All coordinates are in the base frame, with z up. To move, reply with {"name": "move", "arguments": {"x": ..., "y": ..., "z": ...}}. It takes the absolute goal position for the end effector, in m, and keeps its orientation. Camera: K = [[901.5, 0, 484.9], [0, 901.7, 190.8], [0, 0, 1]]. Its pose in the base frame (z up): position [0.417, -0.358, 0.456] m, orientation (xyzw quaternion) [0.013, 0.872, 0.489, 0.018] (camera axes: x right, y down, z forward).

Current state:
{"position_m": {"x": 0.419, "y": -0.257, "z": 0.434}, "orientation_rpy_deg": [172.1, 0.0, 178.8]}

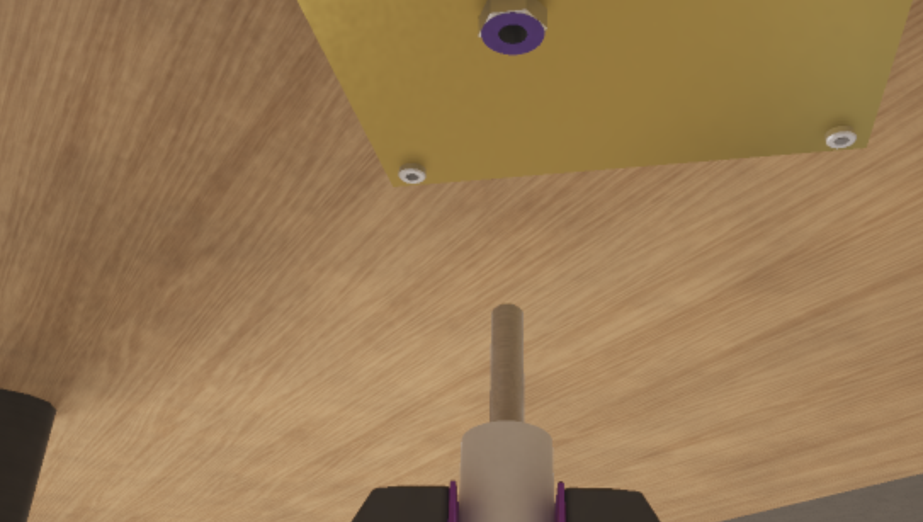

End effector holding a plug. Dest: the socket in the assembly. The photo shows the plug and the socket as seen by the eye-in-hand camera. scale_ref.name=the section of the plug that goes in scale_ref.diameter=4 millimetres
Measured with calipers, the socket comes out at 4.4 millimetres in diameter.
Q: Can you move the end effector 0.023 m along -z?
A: {"name": "move", "arguments": {"x": 0.419, "y": -0.257, "z": 0.411}}

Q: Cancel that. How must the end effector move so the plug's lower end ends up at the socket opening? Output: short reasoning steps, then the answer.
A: Now at {"x": 0.419, "y": -0.257, "z": 0.434}
Move by {"x": -0.001, "y": 0.000, "z": -0.045}
x: 0.419 - 0.001 = 0.418
y: -0.257 + 0.000 = -0.257
z: 0.434 - 0.045 = 0.389
So: {"name": "move", "arguments": {"x": 0.418, "y": -0.257, "z": 0.389}}
